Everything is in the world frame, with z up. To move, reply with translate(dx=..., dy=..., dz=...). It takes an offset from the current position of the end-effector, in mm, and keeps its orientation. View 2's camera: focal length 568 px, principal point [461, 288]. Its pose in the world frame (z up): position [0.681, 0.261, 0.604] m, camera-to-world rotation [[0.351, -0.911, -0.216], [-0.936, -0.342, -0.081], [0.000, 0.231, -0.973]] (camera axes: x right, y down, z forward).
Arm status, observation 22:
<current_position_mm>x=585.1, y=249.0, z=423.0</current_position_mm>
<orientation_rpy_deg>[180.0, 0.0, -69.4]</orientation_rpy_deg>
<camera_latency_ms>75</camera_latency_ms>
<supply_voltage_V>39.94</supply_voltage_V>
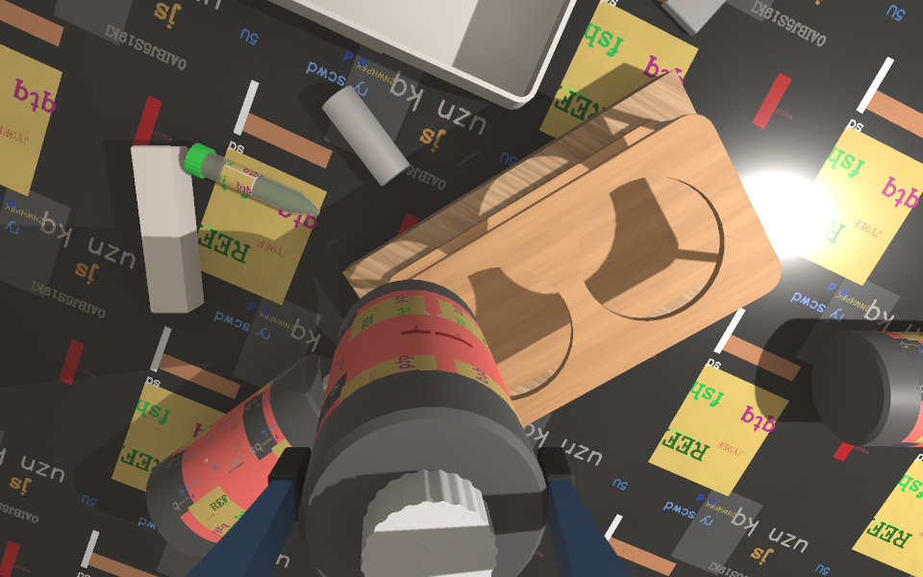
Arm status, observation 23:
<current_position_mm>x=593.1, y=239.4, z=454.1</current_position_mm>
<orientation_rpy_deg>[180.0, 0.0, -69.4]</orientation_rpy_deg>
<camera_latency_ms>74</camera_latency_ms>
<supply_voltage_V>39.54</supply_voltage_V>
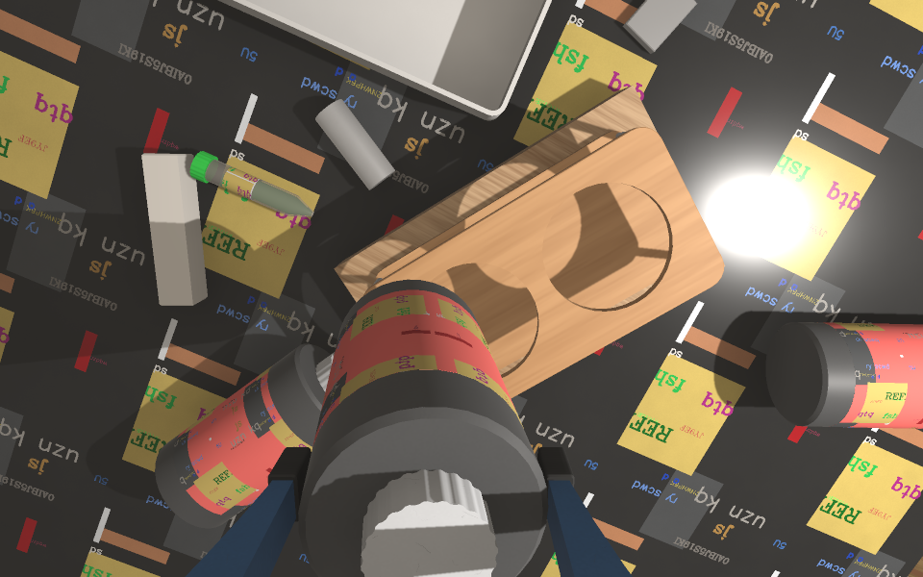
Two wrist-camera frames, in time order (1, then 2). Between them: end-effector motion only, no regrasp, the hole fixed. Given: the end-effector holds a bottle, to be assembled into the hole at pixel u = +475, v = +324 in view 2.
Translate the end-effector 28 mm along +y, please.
translate(dx=0.0, dy=28.0, dz=0.0)
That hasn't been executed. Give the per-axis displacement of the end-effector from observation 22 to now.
x=8.0, y=-9.6, z=31.1
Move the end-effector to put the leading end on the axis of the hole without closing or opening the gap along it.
translate(dx=7.8, dy=-29.5, dz=0.0)
